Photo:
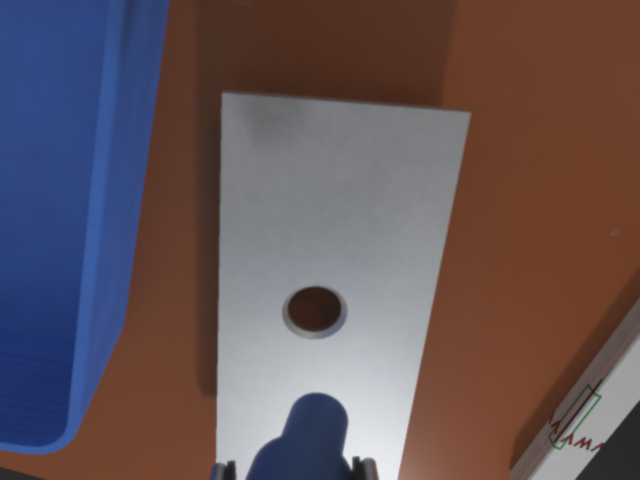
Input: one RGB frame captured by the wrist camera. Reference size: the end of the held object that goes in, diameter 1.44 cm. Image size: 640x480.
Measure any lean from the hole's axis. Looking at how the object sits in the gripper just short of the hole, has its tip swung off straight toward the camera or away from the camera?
Its tip has swung 13° away from the camera.

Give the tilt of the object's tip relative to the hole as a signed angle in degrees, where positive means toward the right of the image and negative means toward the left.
+10°

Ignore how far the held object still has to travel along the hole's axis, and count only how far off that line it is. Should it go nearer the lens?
Yes

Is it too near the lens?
No
